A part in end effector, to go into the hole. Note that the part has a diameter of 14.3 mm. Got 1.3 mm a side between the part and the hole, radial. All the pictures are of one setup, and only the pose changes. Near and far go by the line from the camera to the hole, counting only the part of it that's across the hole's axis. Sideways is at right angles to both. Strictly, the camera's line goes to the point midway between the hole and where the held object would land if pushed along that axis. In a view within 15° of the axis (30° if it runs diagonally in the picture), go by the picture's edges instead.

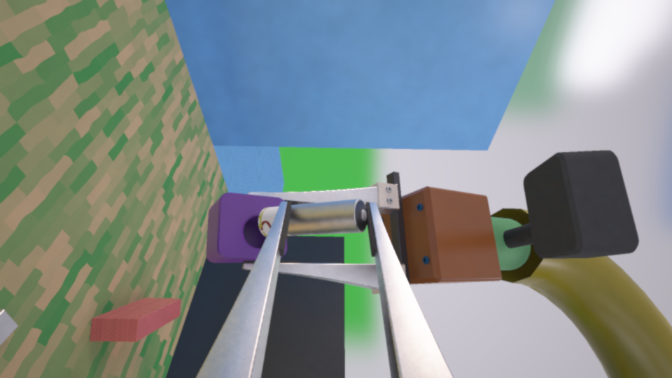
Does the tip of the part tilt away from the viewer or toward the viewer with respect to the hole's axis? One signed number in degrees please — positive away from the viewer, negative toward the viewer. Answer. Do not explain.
-26

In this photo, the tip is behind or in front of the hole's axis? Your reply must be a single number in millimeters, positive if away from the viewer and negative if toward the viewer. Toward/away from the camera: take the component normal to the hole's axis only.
1.7
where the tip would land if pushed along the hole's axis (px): (260, 225)

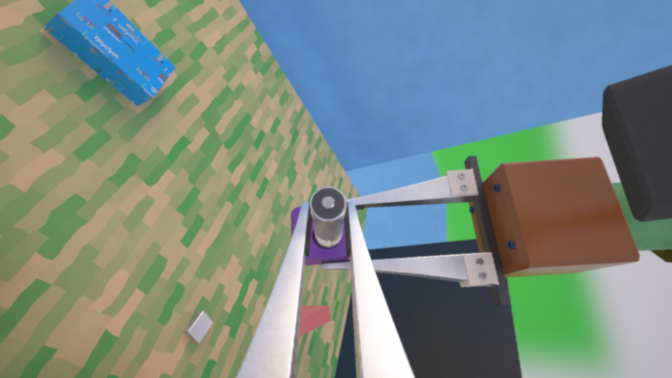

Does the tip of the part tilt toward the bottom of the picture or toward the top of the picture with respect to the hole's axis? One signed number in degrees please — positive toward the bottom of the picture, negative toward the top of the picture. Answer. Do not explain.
0

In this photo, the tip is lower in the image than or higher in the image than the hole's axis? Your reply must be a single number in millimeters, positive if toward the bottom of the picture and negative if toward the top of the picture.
4.2
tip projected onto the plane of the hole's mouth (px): (328, 242)

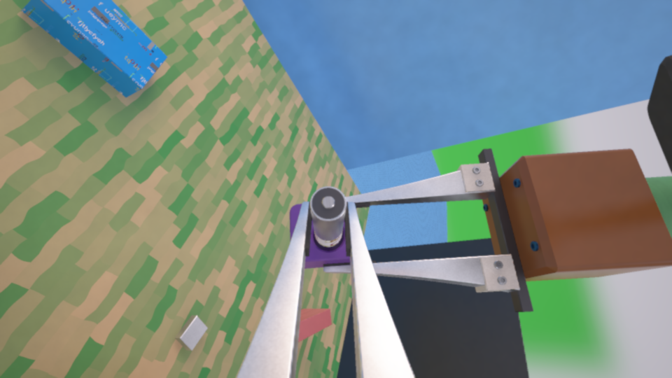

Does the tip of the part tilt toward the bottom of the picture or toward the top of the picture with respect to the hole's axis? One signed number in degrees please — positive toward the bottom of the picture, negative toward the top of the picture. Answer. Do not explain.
0

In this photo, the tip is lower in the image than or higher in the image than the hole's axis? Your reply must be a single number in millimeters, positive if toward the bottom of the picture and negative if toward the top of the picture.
0.0
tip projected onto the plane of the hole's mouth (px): (328, 235)

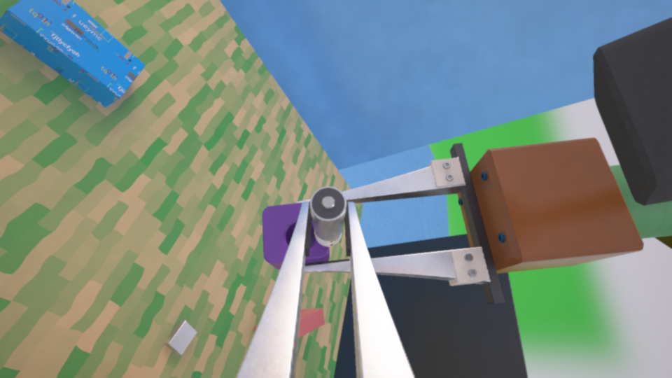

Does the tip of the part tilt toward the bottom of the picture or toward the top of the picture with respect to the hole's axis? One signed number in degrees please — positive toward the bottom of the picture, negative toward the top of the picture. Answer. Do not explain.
0

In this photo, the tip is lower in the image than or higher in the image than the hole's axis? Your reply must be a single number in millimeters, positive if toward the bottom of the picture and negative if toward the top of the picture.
0.4
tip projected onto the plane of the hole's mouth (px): (328, 236)

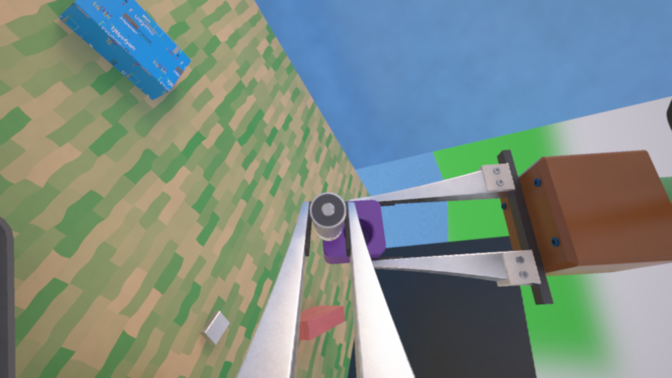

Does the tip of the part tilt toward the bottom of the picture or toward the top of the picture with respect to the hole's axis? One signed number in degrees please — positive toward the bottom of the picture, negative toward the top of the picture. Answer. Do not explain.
-7

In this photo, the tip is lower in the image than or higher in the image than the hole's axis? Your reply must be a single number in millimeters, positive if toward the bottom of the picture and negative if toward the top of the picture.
0.5
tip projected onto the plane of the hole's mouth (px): (328, 232)

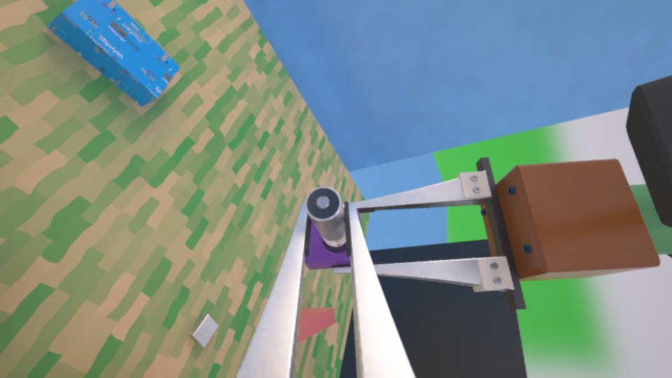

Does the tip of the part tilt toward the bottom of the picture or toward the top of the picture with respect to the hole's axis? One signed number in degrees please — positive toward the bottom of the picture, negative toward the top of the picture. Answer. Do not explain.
0

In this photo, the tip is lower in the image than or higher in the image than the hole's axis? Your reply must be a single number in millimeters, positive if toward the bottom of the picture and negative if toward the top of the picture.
1.4
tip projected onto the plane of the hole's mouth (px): (335, 241)

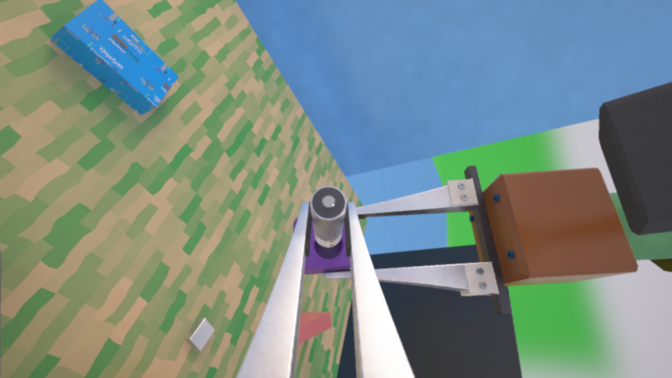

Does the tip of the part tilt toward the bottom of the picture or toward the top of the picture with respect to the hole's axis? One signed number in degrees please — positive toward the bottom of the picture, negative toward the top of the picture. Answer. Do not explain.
0

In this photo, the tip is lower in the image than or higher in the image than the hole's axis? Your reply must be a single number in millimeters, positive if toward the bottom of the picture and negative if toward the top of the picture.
0.0
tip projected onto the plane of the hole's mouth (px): (328, 244)

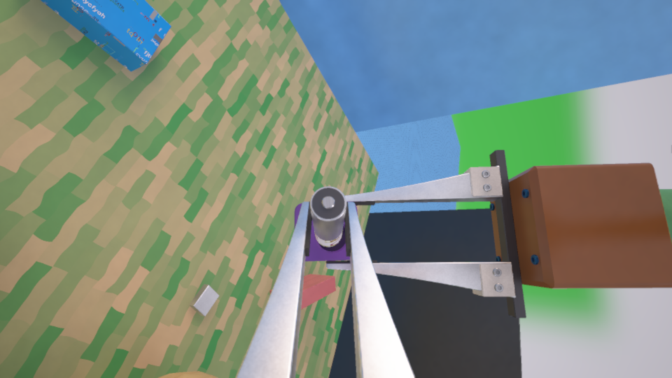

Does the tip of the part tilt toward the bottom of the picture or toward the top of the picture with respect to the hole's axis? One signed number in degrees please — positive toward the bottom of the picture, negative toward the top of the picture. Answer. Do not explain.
9

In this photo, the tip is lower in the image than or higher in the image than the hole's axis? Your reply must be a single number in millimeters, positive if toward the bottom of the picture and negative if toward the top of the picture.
-0.7
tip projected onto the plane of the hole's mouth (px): (328, 234)
